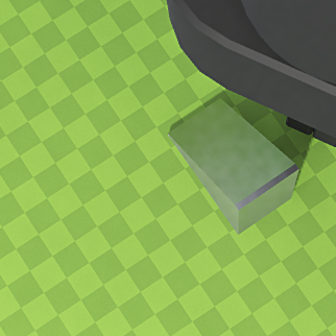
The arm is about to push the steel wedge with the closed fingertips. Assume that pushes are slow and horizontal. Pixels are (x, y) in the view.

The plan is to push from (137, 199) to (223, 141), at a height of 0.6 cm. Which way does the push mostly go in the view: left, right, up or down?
right

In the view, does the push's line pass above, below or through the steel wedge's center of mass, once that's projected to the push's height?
Above it

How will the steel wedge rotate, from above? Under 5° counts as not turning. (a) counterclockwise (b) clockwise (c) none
b
